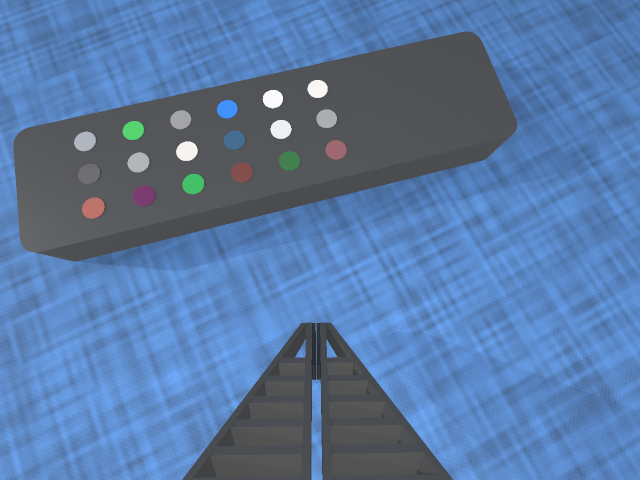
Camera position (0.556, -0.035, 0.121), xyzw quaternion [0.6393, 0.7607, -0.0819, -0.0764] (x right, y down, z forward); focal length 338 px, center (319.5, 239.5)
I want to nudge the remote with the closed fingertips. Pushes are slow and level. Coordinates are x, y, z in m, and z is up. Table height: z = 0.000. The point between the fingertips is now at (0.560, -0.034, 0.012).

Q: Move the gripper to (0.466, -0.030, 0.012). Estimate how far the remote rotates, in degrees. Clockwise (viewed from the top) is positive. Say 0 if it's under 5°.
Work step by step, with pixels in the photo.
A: The push goes from (316, 329) to (370, 73).
In the photo, it goes mostly up.
The center of mass is at (272, 145). Projected to the push's height, it's at (271, 140).
The push's line passes right of the center of mass.
Pushing up, right of the center of mass, turns it counterclockwise.
Answer: -26

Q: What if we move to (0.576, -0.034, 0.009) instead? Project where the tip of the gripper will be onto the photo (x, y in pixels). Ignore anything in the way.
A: (307, 382)
